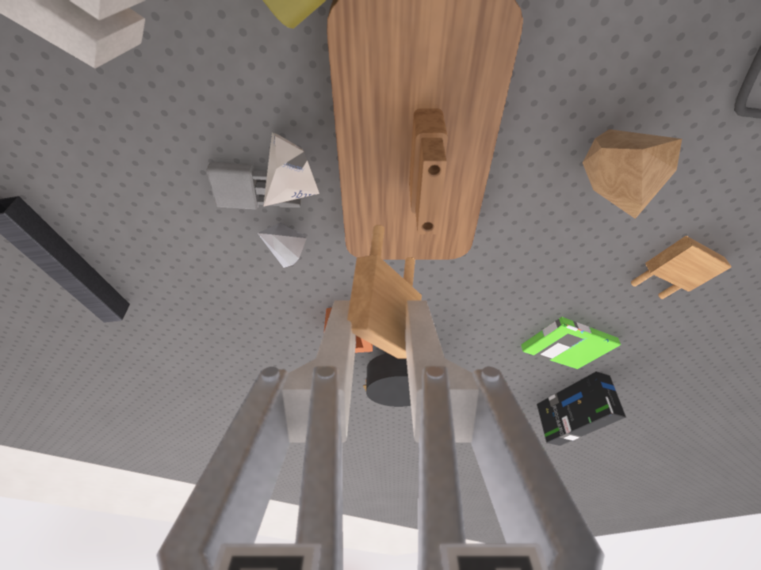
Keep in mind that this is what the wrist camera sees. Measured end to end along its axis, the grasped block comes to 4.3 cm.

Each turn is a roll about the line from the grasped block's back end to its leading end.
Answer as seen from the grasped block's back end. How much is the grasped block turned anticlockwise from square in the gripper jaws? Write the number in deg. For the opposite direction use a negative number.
29
